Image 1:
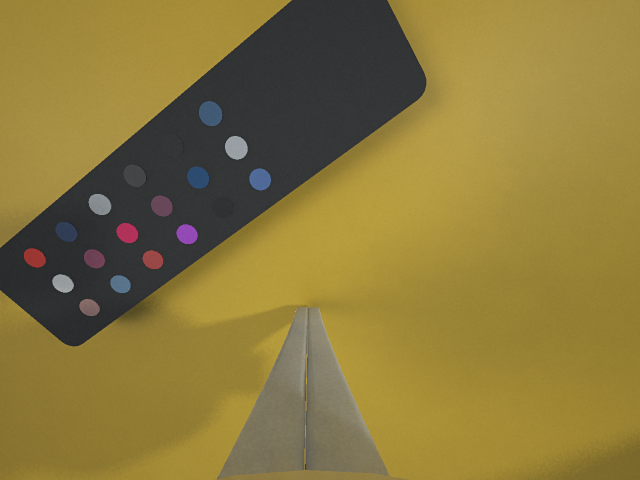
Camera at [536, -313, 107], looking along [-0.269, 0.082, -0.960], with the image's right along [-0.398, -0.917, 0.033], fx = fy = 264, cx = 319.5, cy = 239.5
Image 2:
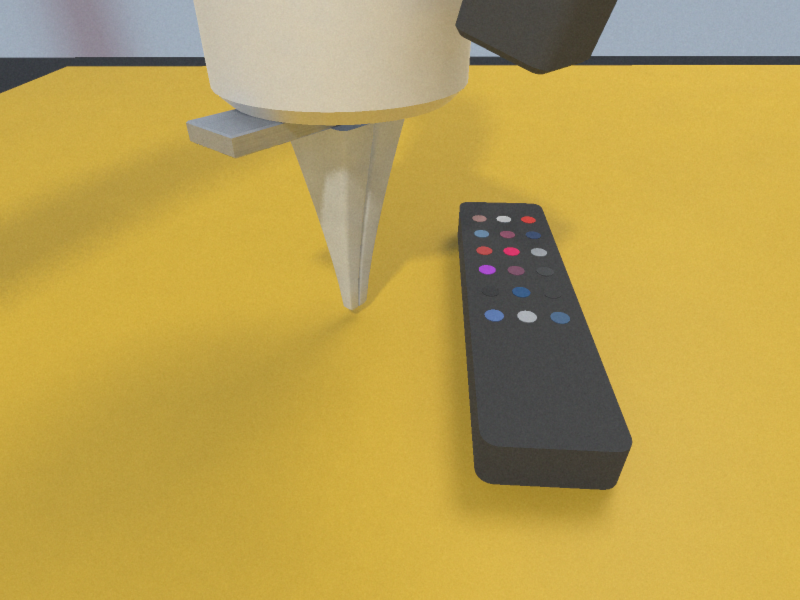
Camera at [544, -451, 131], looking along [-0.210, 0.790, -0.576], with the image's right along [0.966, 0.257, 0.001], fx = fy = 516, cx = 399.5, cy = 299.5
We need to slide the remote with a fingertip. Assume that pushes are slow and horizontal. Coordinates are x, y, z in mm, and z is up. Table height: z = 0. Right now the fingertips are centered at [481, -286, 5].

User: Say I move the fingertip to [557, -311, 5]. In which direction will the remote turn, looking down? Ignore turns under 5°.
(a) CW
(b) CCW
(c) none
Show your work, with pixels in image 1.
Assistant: The push goes from [307, 310] to [282, 109].
In image 1, it goes mostly up.
The center of mass is at [199, 183]. Projected to the push's height, it's at [203, 182].
The push's line passes right of the center of mass.
Pushing up, right of the center of mass, turns it counterclockwise.
Answer: b
